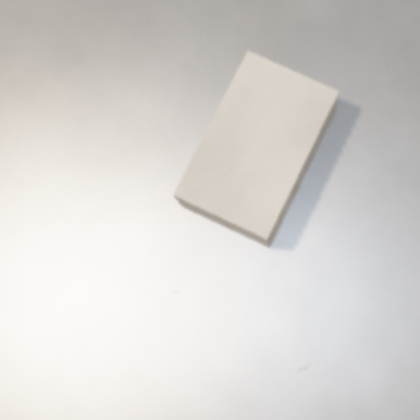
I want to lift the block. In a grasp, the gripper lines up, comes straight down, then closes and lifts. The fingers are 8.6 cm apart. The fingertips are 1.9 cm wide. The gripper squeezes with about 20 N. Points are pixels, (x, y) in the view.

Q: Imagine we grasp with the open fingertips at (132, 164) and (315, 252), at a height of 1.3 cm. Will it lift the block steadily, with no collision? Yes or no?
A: Yes
